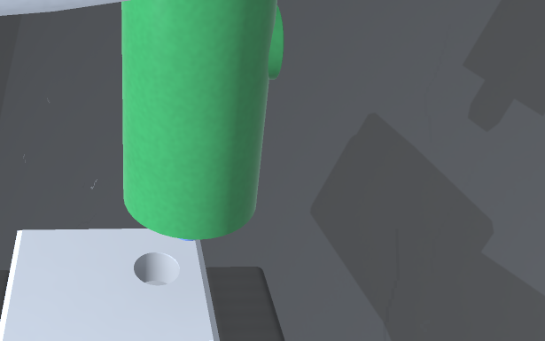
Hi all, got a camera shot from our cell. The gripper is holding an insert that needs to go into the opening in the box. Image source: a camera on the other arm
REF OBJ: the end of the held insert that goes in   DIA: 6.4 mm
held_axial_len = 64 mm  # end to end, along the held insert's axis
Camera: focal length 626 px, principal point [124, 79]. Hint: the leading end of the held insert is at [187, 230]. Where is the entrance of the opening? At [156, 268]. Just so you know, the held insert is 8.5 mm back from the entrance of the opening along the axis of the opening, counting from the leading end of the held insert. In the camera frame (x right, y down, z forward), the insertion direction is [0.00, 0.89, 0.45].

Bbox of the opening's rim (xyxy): [133, 252, 179, 285]
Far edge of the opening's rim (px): [157, 252]
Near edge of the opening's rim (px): [155, 285]
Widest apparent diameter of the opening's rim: 46 px
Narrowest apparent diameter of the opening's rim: 33 px
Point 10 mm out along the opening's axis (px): [158, 213]
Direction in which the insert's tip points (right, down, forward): [0.01, 0.90, 0.44]
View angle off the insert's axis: 51 degrees
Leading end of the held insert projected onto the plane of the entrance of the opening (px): [184, 276]

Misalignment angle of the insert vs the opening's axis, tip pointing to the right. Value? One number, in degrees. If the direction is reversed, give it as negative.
1

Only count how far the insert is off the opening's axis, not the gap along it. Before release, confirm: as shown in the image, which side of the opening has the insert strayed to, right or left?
Right

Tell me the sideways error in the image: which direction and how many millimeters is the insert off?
Right, 4.1 mm

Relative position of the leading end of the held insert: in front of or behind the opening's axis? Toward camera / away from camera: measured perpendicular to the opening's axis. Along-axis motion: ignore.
In front

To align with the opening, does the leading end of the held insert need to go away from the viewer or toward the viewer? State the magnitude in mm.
Away, 1.2 mm
